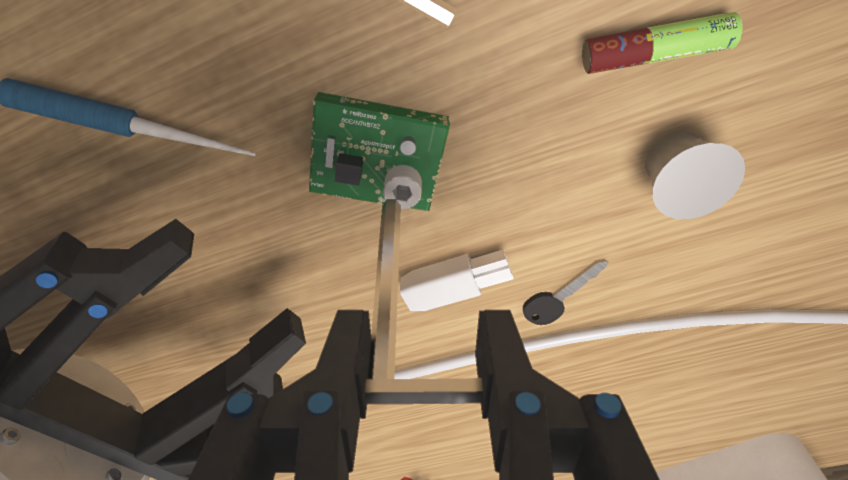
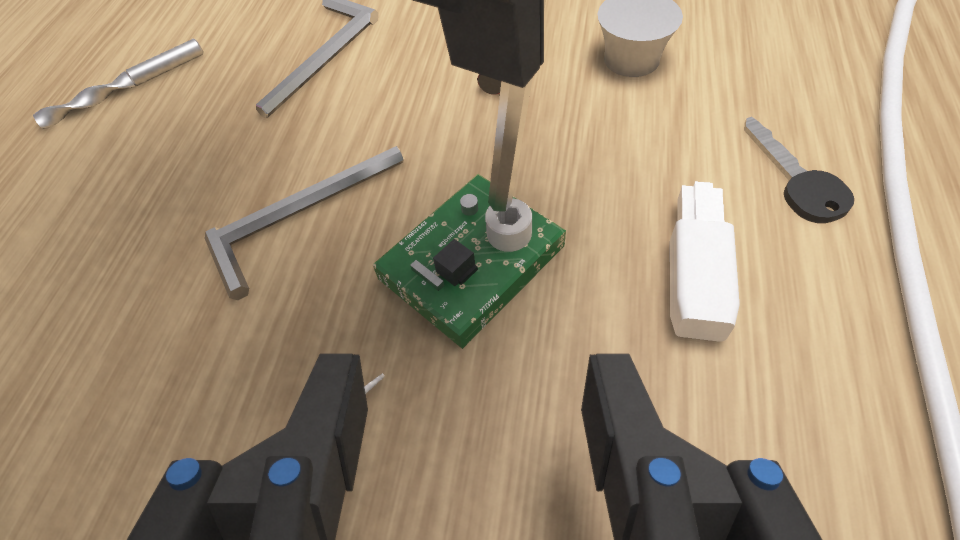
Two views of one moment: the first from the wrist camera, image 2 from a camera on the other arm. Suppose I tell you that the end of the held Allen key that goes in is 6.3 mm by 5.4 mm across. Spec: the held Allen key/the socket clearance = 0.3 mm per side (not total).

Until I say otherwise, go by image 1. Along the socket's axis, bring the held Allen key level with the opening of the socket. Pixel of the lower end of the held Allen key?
(392, 192)
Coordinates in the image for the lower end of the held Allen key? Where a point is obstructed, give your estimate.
(391, 204)
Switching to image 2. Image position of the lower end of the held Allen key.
(499, 203)
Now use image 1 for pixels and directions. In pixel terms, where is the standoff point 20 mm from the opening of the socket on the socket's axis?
(400, 226)
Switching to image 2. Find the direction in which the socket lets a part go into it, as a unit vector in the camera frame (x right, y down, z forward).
[0.07, 0.55, 0.83]
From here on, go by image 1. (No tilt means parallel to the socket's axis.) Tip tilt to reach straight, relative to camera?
7° away from the camera.
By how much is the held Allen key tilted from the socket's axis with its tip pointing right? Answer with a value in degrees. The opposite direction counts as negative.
-1
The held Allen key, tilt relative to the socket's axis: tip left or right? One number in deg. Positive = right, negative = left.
-1
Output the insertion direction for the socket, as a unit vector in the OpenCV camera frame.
[0.00, -0.60, 0.80]
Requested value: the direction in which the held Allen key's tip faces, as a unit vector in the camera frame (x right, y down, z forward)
[-0.01, -0.70, 0.71]
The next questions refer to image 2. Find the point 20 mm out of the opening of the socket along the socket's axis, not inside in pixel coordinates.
(506, 166)
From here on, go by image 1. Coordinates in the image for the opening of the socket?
(402, 193)
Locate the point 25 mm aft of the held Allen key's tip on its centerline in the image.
(388, 259)
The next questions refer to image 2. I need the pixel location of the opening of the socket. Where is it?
(508, 215)
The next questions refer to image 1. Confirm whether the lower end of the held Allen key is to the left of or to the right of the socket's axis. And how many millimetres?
Left, 3 mm
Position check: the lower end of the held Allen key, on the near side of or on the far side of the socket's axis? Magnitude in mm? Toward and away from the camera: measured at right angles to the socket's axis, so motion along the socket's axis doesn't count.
0 mm
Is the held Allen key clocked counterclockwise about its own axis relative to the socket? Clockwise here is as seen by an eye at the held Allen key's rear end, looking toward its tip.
Yes
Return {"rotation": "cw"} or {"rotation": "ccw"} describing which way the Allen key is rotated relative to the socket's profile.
{"rotation": "ccw"}
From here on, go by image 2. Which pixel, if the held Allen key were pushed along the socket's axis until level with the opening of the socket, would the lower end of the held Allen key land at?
(500, 222)
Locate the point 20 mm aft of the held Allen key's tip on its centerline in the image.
(506, 154)
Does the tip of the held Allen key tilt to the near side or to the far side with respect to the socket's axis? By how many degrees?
Far side, 4°
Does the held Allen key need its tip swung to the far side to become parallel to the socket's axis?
No
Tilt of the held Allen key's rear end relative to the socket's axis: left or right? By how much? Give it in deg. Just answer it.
Right, 7°
